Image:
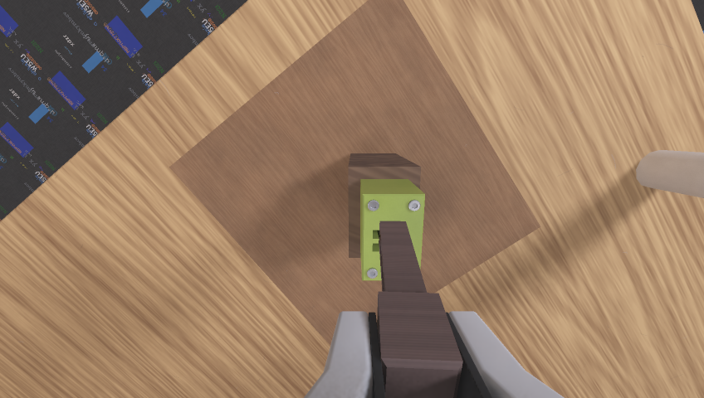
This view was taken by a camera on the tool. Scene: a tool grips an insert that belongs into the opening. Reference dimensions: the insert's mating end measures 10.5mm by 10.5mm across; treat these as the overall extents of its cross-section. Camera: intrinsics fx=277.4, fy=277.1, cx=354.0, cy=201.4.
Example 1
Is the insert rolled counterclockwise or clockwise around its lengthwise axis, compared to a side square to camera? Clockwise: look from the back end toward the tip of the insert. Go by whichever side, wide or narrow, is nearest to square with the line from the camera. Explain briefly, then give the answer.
Across its tip, its midline runs from (380, 231) to (403, 232)
Square to the camera, that would run from (380, 233) to (403, 230)
So it's rolled about 11° clockwise
=> Clockwise
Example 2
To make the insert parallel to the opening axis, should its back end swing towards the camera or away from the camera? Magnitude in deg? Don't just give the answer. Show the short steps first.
Tip at (392, 232)
50 mm back along its center line: (408, 325)
If it were straight, that would be at (419, 306)
The difference has a component of 16.8 px away from the camera
At about 3.61 px/mm, that's 16.8 / 3.61 = 4.7 mm
Its back end leans asin(4.7 / 50) = 5° that way, so its tip points towards the camera
=> 5 degrees towards
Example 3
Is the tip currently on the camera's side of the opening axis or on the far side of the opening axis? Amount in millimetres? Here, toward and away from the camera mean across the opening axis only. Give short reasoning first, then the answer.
Tip at (392, 232), opening at (384, 240)
Gap along the axis ≈ 27.7 mm
Pushed straight in, it lands at (384, 213)
Its miss has a component of 26.5 px towards the camera
Scale that way ≈ 1.83 px/mm
Offset = 26.5 / 1.83 = 14.5 mm
=> 14.5 mm to the camera's side
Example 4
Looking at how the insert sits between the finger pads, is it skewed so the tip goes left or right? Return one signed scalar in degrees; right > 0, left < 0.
3
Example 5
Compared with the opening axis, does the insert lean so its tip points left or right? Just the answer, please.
Right
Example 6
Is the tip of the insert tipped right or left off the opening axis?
Right
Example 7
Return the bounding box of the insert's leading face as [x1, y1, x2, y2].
[380, 221, 404, 242]
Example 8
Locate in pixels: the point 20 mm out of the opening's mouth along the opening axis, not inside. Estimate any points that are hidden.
(388, 257)
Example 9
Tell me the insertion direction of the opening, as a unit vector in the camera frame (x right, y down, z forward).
[0.00, -0.25, 0.97]
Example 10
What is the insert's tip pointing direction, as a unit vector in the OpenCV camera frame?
[0.05, -0.35, 0.93]
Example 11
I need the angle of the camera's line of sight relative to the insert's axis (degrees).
27
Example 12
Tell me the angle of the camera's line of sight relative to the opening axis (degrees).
23
